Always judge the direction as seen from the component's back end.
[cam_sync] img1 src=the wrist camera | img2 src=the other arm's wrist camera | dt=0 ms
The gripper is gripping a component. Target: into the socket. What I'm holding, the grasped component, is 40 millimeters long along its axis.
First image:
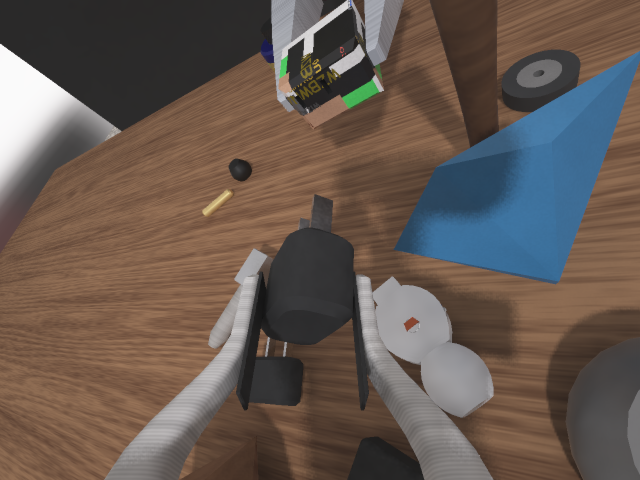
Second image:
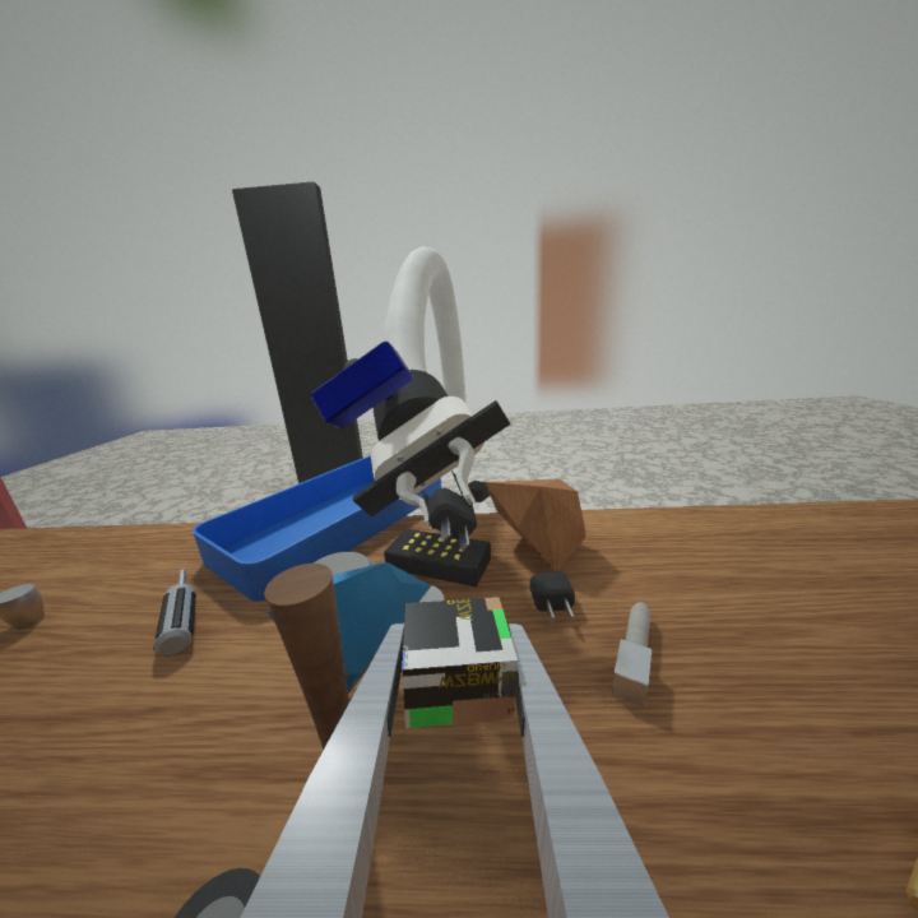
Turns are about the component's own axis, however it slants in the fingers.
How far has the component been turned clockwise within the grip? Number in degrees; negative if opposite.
23
